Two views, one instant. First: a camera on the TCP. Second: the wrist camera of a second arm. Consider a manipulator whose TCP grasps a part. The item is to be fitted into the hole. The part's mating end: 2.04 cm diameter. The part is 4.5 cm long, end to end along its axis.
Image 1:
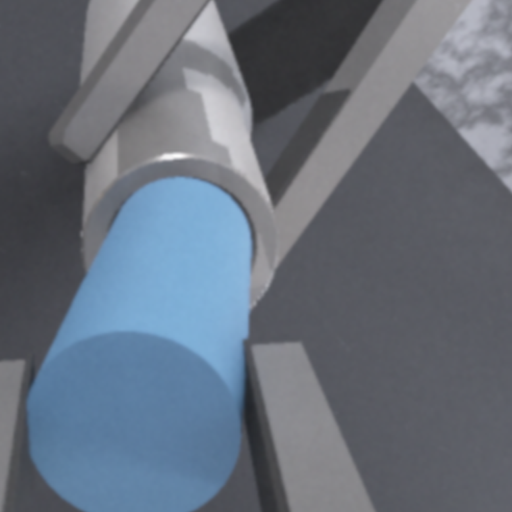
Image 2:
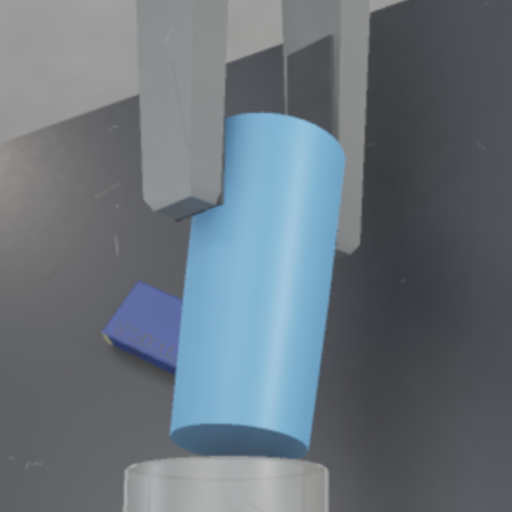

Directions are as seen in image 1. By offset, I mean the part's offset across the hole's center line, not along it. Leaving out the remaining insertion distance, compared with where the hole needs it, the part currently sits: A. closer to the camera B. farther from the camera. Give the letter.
A
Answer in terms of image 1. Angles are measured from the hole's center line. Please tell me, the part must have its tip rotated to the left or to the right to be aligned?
To the left.
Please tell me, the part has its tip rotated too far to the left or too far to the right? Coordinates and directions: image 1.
Too far to the right.
